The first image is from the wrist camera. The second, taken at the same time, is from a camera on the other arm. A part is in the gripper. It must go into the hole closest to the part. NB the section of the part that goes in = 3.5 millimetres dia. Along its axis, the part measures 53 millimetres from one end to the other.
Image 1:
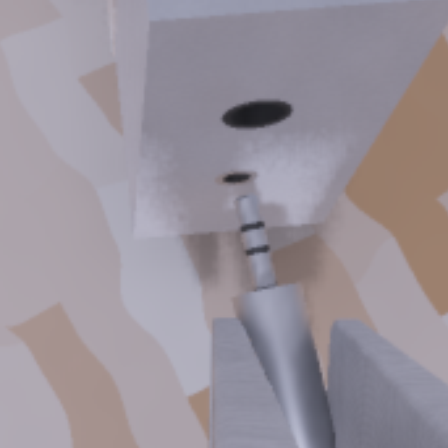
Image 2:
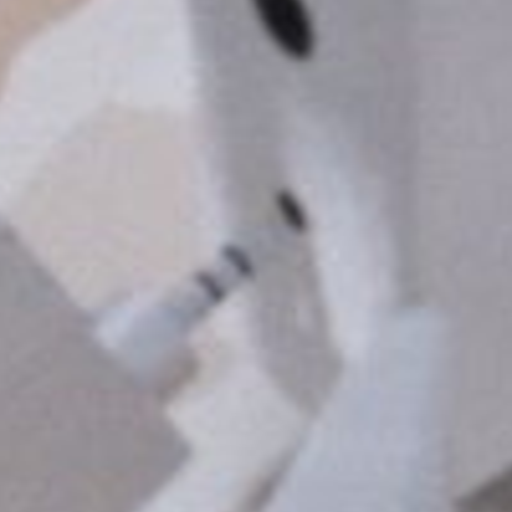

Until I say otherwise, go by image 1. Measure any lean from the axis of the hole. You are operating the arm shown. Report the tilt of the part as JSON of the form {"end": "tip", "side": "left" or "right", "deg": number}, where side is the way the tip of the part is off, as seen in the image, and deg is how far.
{"end": "tip", "side": "left", "deg": 5.1}

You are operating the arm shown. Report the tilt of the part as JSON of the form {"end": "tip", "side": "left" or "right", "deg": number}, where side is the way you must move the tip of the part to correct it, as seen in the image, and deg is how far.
{"end": "tip", "side": "right", "deg": 5.1}

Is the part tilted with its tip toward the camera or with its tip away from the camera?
It's tilted 11.0° with its tip toward the camera.

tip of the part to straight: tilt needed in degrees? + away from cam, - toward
+11.0°
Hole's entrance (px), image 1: (236, 177)
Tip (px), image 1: (245, 196)
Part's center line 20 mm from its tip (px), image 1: (275, 331)
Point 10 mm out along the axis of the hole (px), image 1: (244, 243)
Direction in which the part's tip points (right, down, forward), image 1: [-0.20, -0.98, 0.08]
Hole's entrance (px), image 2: (292, 210)
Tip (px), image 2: (272, 230)
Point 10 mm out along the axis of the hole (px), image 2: (201, 261)
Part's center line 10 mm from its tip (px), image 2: (191, 302)
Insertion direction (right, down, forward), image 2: [0.77, -0.44, 0.46]
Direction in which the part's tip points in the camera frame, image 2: [0.68, -0.62, 0.40]
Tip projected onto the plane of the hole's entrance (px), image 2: (298, 215)
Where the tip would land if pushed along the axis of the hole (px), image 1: (242, 177)

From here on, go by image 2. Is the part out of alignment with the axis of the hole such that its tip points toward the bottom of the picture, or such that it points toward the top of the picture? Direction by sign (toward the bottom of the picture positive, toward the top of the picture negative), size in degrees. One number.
-11.6

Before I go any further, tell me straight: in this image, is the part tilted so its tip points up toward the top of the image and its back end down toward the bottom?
Yes
